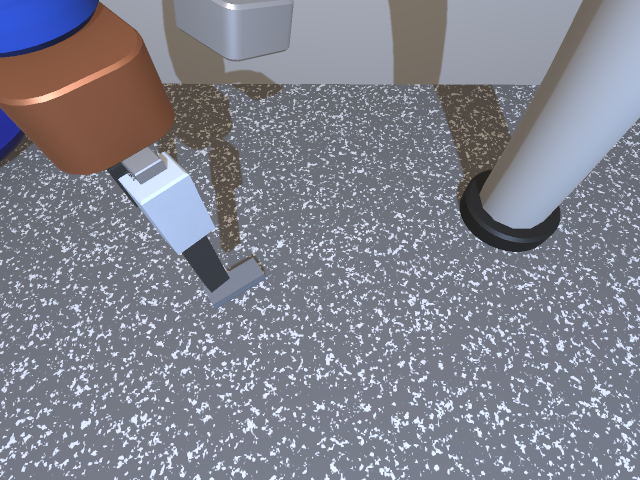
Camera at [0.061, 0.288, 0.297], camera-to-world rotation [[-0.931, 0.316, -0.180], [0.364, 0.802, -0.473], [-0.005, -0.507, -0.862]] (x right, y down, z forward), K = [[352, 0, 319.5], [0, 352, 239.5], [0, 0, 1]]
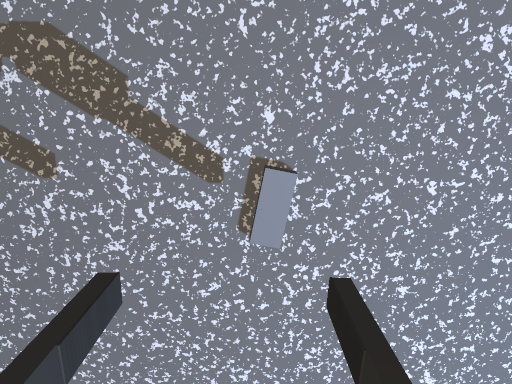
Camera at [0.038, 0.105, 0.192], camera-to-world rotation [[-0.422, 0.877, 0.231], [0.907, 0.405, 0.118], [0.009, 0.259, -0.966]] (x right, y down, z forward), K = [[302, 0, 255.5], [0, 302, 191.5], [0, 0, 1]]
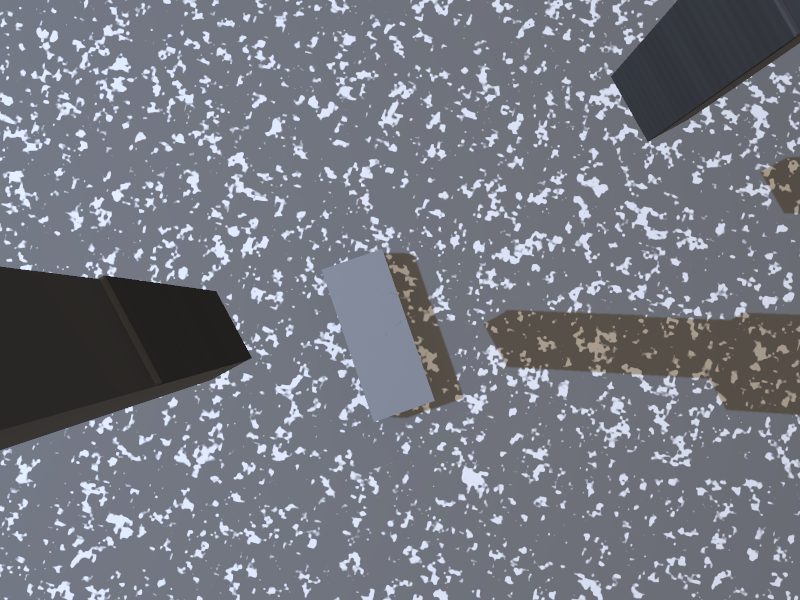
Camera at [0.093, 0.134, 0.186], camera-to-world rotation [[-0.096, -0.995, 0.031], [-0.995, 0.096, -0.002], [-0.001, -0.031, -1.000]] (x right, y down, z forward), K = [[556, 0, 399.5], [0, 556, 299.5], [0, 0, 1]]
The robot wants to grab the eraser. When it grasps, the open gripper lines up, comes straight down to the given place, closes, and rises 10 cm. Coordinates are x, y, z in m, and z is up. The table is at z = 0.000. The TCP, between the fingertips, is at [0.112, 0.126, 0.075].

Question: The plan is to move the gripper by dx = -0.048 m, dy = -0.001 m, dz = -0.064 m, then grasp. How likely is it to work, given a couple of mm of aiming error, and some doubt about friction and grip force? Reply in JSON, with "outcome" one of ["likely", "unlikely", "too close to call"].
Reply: {"outcome": "unlikely"}
